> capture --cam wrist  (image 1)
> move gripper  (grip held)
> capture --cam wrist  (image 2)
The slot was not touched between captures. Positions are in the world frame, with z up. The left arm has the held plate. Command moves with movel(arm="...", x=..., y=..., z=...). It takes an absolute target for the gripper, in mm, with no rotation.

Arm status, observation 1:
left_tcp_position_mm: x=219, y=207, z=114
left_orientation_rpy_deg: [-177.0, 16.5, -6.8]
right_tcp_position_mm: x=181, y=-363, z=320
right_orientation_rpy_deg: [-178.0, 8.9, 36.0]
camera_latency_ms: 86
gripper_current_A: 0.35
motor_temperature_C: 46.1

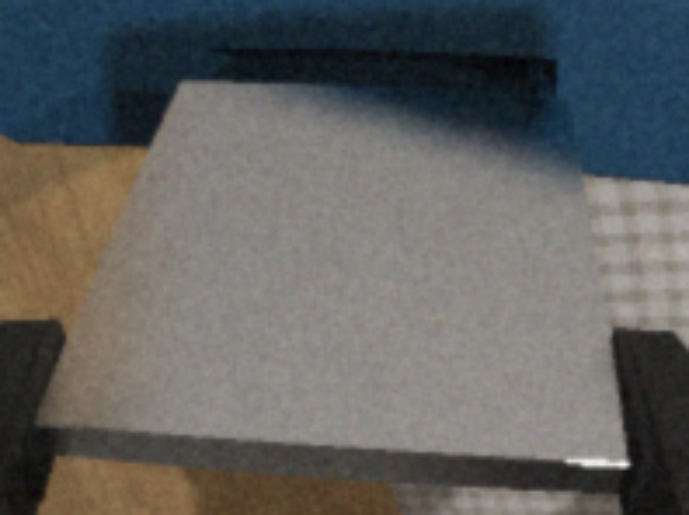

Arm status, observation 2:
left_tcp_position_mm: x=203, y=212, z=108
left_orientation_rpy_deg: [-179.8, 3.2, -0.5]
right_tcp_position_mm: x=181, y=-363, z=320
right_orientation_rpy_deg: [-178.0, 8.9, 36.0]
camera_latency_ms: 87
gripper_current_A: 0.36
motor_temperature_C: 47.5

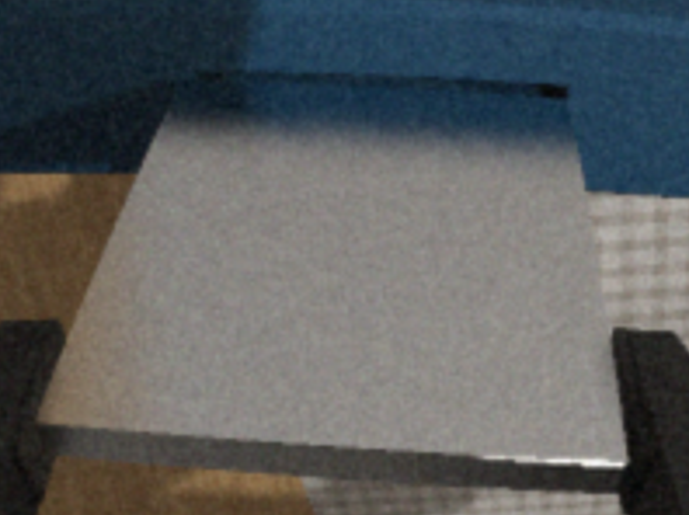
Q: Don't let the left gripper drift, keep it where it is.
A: movel(arm="left", x=203, y=212, z=108)
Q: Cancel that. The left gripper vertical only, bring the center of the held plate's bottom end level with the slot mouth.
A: movel(arm="left", x=203, y=212, z=105)
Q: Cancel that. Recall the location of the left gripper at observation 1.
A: x=219, y=207, z=114
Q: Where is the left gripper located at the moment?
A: x=203, y=212, z=108
